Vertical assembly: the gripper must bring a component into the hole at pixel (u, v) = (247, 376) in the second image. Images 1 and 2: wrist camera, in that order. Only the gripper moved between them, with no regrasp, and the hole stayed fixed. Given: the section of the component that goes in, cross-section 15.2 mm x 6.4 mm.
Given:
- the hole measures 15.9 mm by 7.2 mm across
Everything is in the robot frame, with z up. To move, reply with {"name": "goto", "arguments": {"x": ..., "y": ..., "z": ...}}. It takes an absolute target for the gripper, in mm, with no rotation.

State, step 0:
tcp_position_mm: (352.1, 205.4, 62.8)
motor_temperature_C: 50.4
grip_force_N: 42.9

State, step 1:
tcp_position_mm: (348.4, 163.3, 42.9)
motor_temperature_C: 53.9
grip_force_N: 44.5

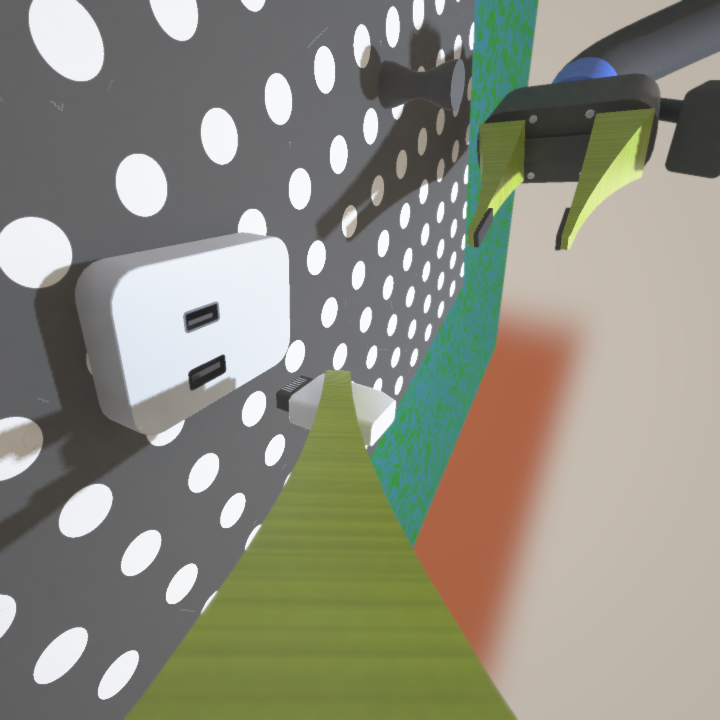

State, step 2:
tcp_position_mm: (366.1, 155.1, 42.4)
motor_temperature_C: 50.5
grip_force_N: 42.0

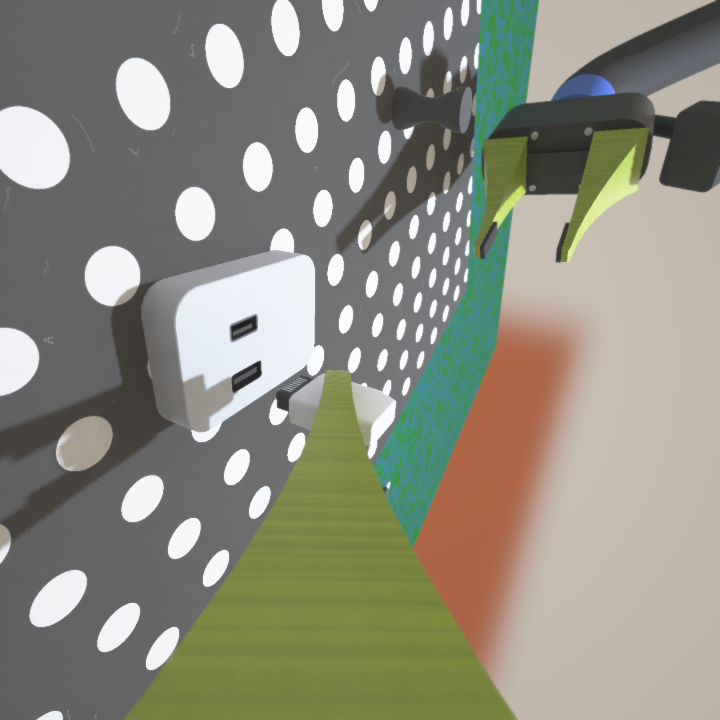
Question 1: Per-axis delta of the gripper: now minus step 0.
(14.0, -50.3, -20.4)
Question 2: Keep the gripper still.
{"name": "goto", "arguments": {"x": 366.1, "y": 155.1, "z": 42.4}}
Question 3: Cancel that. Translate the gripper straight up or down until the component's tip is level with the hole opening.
{"name": "goto", "arguments": {"x": 366.1, "y": 155.1, "z": 23.9}}
